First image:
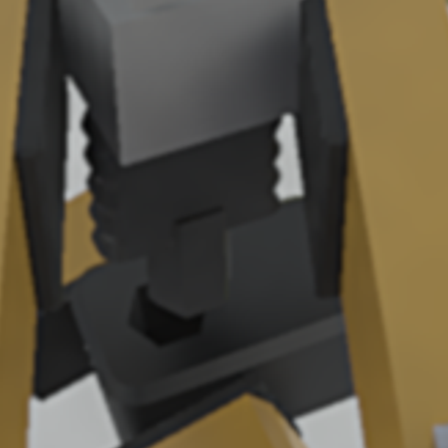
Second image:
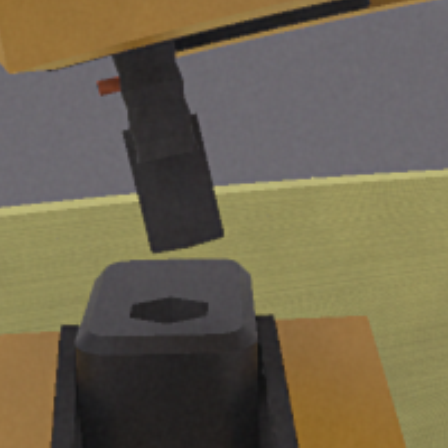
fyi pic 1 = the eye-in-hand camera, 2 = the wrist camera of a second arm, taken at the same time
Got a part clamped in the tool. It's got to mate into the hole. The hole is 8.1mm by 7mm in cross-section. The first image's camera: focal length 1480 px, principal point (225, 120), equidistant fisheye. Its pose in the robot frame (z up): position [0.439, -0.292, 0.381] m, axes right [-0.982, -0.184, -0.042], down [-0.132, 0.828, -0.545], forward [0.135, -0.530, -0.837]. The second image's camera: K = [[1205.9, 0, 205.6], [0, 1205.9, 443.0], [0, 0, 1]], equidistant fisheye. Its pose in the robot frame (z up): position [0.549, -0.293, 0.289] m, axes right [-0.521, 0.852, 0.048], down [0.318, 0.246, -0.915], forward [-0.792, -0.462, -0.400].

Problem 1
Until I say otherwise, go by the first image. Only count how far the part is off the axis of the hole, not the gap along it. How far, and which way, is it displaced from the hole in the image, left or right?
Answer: 2.4 mm right

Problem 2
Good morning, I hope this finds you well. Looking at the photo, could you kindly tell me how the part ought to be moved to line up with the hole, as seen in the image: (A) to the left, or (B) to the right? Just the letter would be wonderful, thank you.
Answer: A

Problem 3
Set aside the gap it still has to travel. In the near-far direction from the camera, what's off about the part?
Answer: It's too near the camera.

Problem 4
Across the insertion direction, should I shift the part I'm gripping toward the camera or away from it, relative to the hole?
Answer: I should shift it away from the camera.

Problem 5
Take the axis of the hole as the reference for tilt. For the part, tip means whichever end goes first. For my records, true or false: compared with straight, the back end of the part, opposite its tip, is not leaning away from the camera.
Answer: False

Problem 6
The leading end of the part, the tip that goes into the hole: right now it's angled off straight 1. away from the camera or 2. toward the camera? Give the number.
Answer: 2

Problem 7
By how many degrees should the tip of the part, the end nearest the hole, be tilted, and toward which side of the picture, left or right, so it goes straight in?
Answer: 6° to the right

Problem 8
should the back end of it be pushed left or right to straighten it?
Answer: left

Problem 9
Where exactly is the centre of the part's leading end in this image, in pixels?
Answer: (190, 287)

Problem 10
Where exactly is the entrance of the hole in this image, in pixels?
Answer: (167, 310)

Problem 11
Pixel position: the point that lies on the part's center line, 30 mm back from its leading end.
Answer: (178, 12)

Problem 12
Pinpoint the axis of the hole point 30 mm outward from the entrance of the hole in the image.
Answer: (125, 117)

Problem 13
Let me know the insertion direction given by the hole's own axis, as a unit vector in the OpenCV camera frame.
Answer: [0.08, 0.60, 0.80]

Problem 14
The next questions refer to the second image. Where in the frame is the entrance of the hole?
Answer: (169, 310)

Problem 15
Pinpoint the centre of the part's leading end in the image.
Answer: (187, 243)

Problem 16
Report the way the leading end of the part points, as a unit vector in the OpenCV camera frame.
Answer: [0.22, 0.94, 0.27]

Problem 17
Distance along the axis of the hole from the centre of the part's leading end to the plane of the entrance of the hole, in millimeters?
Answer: 5.6 mm

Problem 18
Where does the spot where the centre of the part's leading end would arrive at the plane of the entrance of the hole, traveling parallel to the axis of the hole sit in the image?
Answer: (189, 302)

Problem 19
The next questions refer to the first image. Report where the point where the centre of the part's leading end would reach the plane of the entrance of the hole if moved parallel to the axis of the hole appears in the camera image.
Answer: (195, 317)
